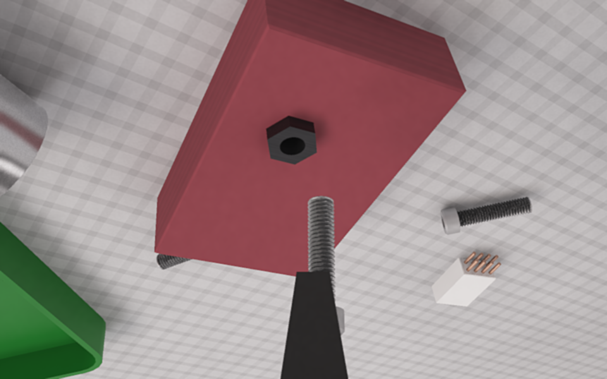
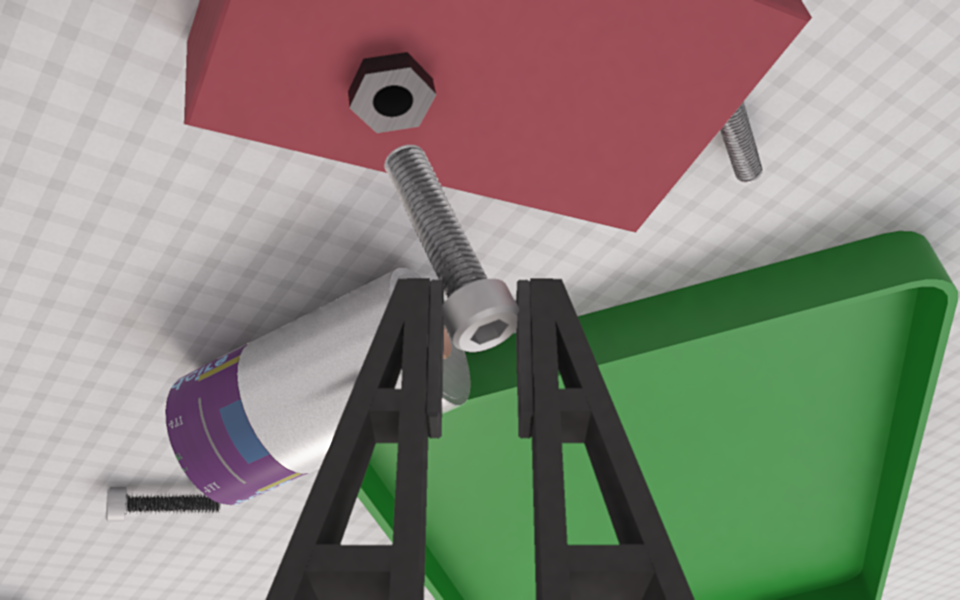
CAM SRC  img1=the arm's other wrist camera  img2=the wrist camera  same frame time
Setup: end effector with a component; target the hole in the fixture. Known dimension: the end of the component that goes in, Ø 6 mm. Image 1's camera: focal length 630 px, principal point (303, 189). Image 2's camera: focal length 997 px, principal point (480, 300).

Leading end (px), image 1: (320, 201)
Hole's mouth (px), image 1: (292, 146)
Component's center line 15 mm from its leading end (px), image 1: (321, 263)
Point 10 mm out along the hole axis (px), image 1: (296, 176)
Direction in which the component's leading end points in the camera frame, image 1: [0.00, -0.90, 0.44]
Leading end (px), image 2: (403, 158)
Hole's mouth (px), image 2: (393, 101)
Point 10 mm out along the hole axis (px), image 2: (400, 145)
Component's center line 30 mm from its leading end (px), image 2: (488, 330)
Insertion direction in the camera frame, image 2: [-0.16, -0.77, 0.62]
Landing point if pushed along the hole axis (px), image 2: (390, 76)
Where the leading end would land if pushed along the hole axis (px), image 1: (311, 144)
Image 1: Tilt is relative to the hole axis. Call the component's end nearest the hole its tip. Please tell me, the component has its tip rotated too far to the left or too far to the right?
Too far to the right.
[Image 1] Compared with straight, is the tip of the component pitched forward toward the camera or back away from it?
The tip is pitched forward toward the camera.
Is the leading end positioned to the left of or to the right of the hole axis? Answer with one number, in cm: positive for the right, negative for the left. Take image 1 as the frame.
0.47
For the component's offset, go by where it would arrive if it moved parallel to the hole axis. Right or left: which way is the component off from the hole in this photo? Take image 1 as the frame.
It's off to the right.
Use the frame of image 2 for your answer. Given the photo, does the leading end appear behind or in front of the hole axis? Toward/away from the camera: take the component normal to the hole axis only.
In front
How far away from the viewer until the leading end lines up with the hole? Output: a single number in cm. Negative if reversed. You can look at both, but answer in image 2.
0.47
